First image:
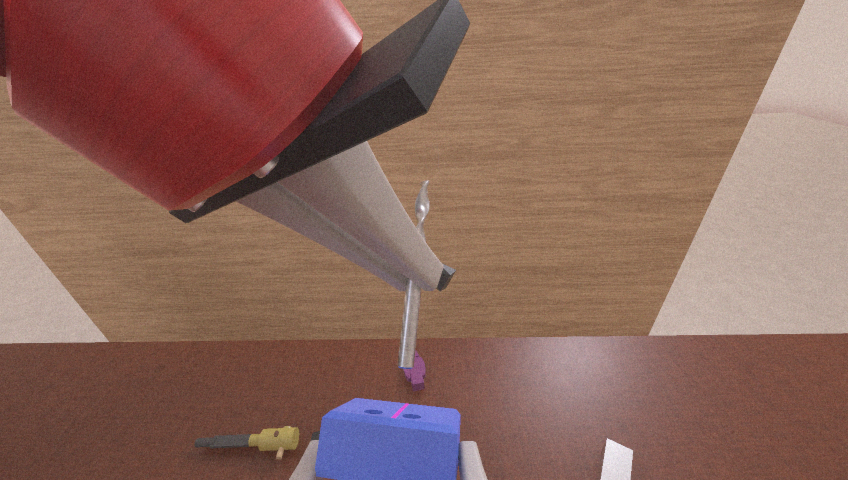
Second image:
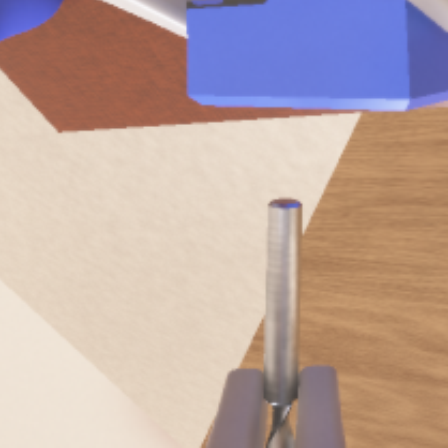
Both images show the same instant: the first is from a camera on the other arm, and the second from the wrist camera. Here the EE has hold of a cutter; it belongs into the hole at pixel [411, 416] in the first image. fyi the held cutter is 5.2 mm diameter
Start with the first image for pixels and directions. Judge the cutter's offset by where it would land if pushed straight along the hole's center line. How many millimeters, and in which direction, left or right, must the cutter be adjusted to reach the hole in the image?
3.1 mm, right
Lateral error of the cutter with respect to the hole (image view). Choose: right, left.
Left
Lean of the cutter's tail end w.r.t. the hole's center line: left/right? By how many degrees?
Right, 1.2 deg
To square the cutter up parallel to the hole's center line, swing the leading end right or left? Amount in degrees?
Right, 1.2 deg
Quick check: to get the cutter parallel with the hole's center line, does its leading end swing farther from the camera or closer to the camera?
Closer
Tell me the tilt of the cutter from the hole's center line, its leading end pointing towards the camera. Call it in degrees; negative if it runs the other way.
-2.8
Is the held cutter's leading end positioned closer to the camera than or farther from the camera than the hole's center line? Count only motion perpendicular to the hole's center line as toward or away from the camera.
Closer
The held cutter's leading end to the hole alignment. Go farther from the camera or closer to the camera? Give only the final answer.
Farther
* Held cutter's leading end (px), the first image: [405, 367]
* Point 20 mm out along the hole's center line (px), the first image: [417, 347]
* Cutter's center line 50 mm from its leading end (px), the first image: [421, 212]
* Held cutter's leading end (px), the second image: [285, 201]
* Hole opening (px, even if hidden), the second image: [283, 103]
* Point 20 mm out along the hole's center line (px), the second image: [286, 235]
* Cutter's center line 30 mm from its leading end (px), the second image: [280, 418]
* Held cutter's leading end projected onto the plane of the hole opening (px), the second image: [282, 106]
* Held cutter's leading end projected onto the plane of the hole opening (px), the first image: [401, 417]
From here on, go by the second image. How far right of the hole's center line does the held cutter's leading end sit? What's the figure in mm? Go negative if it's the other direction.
-0.1
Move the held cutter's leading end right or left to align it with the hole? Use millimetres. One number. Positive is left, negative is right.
-0.1
